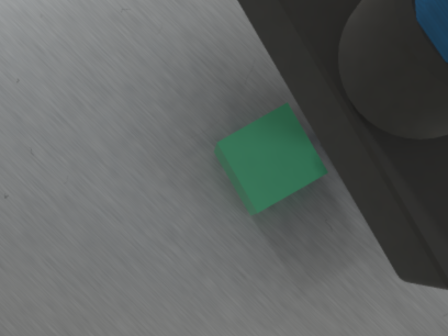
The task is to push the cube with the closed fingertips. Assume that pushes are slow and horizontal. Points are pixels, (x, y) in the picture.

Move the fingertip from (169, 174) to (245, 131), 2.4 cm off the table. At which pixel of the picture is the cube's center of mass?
(268, 161)

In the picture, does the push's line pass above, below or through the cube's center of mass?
Above it

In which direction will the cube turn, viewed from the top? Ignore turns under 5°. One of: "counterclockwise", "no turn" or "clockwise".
clockwise
